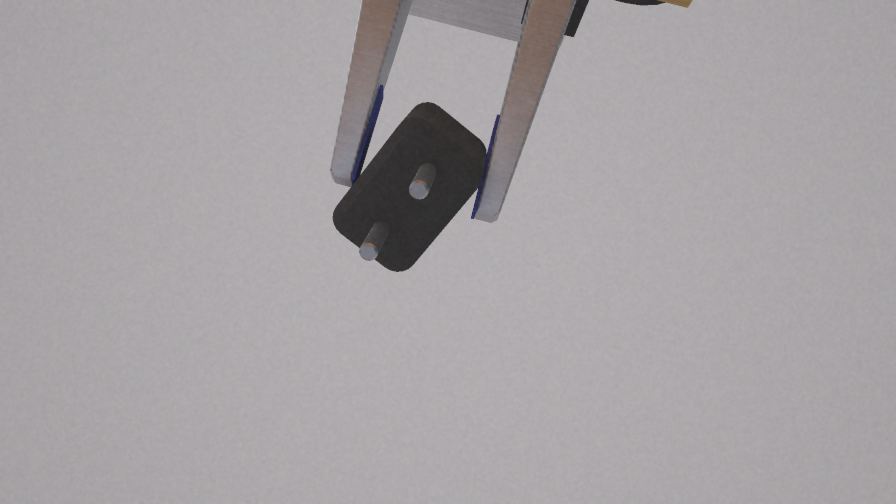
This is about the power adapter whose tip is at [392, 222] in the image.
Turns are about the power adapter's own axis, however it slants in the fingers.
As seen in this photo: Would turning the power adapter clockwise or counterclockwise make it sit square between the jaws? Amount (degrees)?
25° counterclockwise
